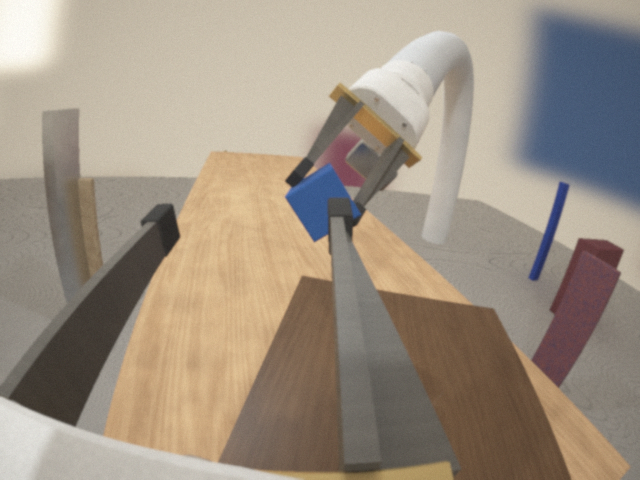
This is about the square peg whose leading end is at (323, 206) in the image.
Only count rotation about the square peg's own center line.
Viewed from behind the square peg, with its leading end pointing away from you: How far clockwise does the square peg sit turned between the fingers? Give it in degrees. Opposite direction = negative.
-18

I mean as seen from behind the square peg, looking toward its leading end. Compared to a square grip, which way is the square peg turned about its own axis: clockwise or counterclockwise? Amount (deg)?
18 deg counterclockwise

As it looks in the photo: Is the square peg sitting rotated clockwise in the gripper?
yes
